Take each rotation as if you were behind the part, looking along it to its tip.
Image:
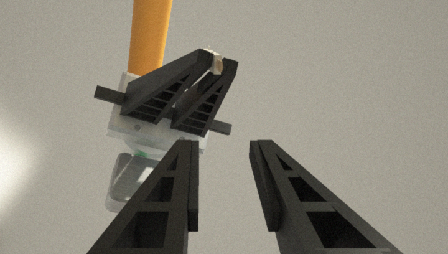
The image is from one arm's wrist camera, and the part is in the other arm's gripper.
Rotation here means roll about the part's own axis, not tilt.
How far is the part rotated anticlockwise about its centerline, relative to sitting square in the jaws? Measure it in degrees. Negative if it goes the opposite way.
-18.3
